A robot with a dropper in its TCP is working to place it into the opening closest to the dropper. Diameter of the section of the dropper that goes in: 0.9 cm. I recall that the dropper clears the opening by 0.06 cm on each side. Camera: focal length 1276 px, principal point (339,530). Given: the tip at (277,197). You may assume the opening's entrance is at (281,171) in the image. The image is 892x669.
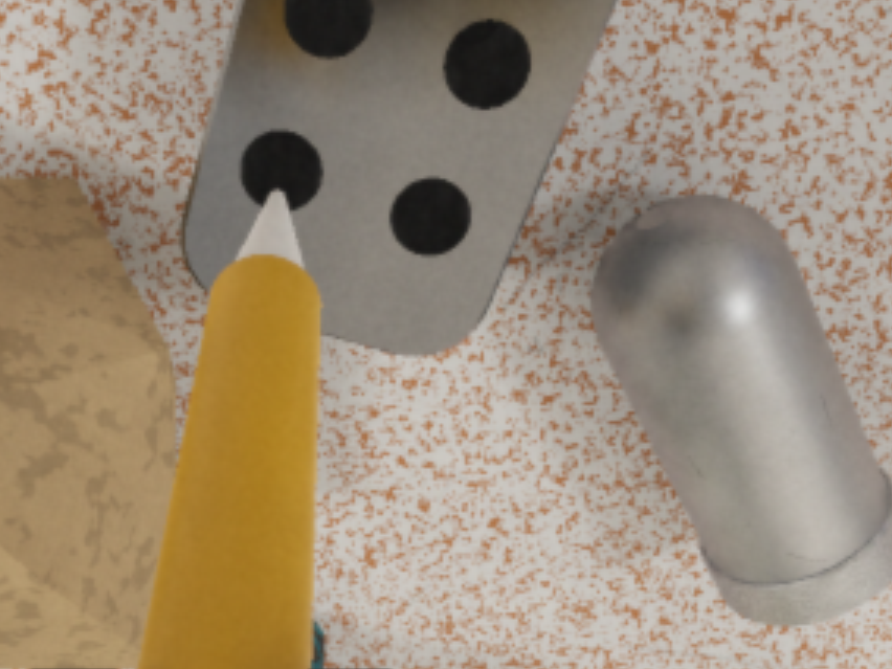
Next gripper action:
It's lined up and straight, so slide it straight in.
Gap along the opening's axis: 7.5 mm
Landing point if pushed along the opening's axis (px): (279,175)
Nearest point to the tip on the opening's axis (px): (278,194)
